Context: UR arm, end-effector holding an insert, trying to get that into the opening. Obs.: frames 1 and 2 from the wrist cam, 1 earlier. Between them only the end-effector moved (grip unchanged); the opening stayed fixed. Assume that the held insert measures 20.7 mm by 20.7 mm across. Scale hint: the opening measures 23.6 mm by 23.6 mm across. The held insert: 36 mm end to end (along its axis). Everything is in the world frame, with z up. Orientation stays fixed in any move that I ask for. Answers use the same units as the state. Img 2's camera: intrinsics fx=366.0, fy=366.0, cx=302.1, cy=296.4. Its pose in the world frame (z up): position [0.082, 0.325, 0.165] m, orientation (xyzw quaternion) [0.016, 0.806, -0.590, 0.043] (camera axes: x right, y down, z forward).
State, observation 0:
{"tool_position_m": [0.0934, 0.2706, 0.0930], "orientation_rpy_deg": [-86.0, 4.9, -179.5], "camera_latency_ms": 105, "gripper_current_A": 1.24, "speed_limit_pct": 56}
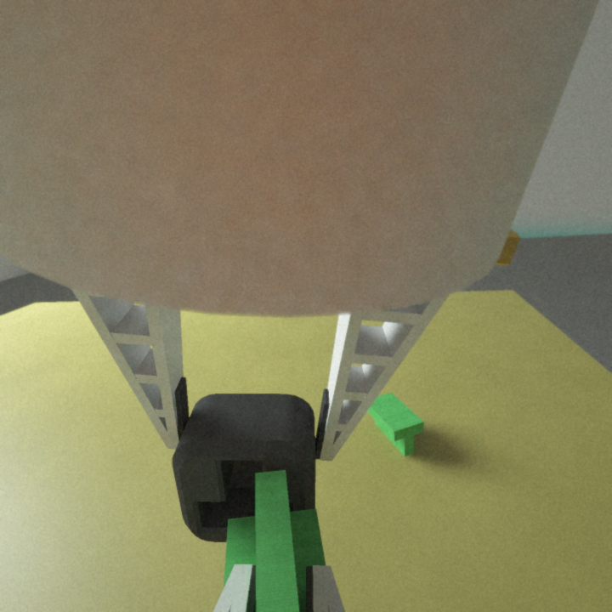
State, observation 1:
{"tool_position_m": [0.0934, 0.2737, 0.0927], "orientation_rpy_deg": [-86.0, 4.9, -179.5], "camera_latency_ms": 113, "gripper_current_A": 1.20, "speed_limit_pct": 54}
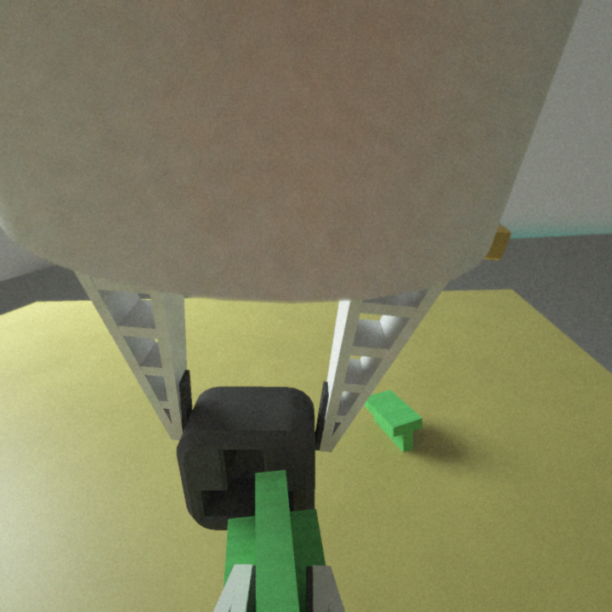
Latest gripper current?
1.20 A
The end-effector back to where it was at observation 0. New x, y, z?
[0.0934, 0.2706, 0.0930]
